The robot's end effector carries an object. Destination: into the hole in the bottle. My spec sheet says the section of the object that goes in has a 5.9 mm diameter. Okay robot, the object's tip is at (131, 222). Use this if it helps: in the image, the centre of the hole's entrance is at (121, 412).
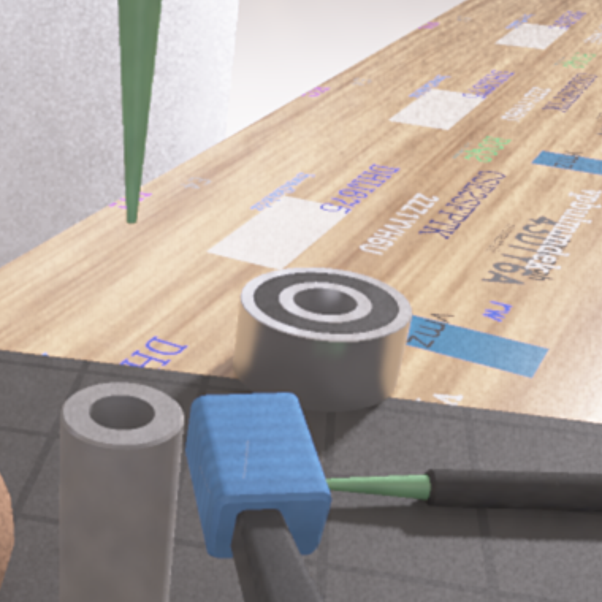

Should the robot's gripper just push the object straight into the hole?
Yes. It's lined up and straight, so slide it straight in.
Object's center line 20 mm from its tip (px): (139, 26)
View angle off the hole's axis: 58.0°
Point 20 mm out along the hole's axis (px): (128, 258)
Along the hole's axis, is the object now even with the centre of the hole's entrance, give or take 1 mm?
No
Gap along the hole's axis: 24 mm
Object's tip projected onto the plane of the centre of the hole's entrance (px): (123, 411)
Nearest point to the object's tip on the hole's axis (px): (130, 222)
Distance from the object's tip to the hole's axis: 0 mm
